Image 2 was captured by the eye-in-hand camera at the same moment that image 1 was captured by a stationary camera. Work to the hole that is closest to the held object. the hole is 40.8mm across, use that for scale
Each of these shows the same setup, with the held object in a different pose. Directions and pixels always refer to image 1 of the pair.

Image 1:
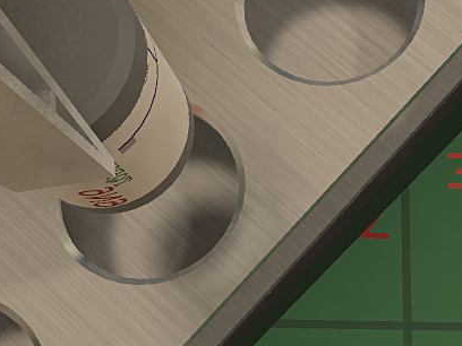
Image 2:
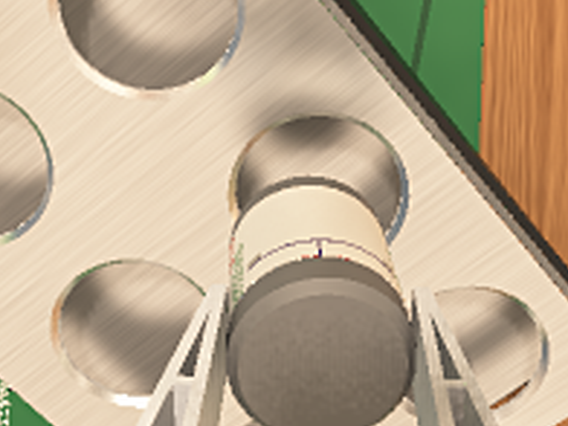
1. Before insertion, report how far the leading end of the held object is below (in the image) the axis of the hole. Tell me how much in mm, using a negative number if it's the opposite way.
-3.1
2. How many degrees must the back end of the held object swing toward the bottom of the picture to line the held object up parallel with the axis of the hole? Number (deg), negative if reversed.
-3.3
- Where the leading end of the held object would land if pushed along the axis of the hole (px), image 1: (145, 174)
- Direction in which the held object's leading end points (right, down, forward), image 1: [0.05, 0.20, 0.98]

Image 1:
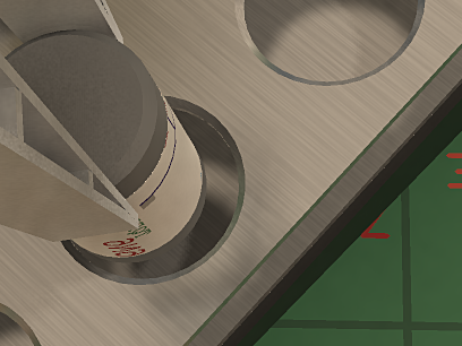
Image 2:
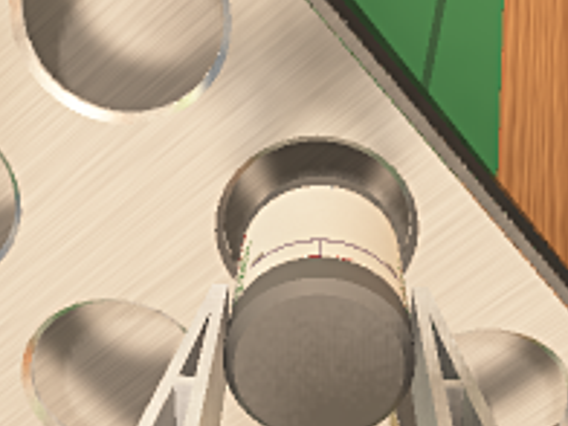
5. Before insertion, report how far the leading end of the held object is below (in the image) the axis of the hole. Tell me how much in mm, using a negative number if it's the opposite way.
1.2
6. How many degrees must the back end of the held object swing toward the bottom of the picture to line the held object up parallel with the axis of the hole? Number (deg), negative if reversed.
0.2
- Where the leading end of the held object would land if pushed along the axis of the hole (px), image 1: (134, 192)
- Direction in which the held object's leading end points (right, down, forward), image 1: [0.06, 0.25, 0.97]

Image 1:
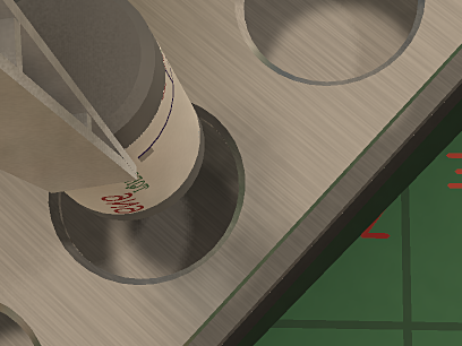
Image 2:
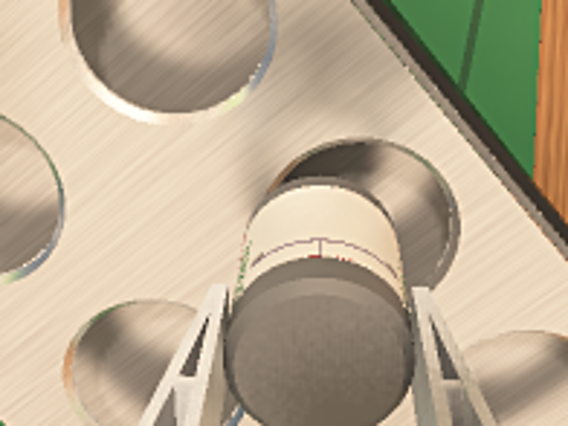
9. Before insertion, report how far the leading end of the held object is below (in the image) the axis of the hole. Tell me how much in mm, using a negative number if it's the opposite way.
-8.1
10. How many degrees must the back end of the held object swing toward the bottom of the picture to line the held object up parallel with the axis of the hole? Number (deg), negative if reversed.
0.0
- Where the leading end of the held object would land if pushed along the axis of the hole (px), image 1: (134, 153)
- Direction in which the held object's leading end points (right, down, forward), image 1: [0.06, 0.25, 0.97]

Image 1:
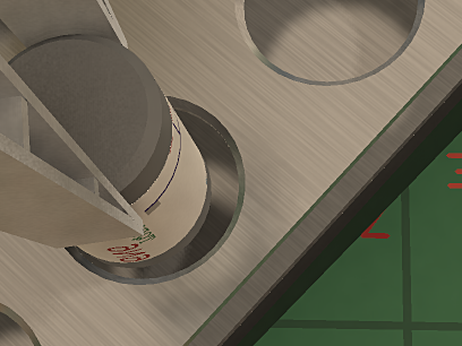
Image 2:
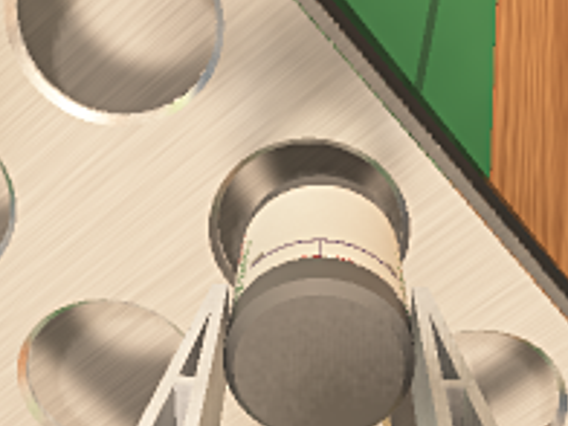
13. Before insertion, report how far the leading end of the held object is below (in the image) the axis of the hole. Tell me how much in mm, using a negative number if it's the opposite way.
2.6
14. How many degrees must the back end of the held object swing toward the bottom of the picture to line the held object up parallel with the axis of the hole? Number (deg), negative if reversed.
-0.1
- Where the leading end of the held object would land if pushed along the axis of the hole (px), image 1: (140, 199)
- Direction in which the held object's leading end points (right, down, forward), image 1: [0.06, 0.25, 0.97]
